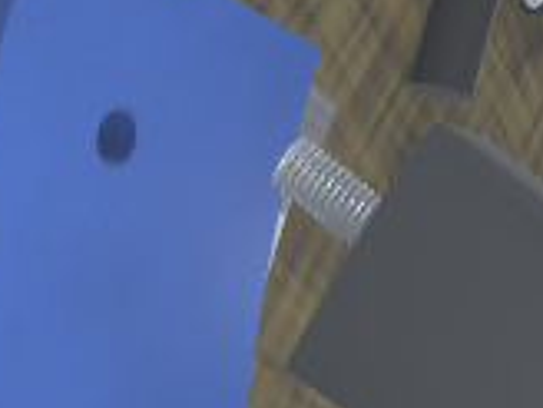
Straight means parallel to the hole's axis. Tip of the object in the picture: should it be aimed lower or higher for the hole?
lower
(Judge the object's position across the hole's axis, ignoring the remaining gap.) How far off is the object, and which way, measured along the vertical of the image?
1.3 mm toward the top
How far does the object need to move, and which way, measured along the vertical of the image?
1.3 mm toward the bottom
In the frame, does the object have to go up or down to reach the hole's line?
It has to go down in the frame.
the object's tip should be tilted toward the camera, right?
no
